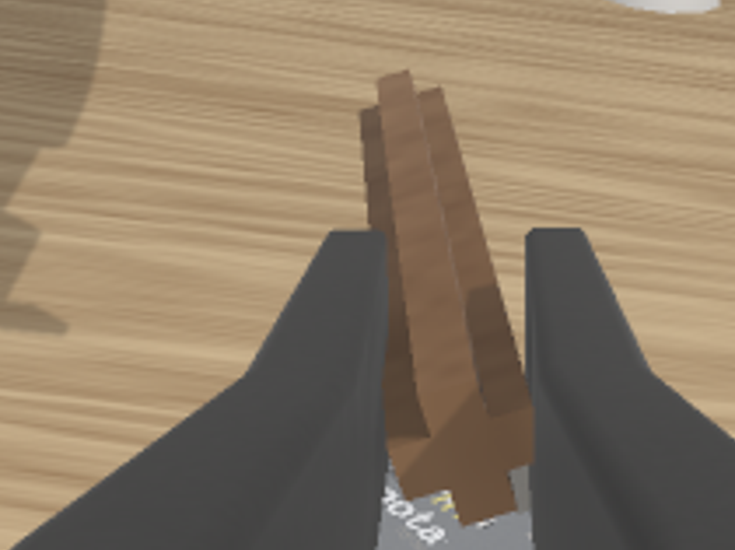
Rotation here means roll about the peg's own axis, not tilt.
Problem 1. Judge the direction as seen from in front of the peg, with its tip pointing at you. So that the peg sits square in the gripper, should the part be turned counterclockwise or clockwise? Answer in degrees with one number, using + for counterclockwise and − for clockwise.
16
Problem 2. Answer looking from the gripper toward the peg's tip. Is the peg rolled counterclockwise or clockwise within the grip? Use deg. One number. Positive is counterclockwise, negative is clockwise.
16
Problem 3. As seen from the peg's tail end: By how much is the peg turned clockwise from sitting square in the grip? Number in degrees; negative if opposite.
-16
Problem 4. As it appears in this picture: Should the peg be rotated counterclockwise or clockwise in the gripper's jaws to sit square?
clockwise
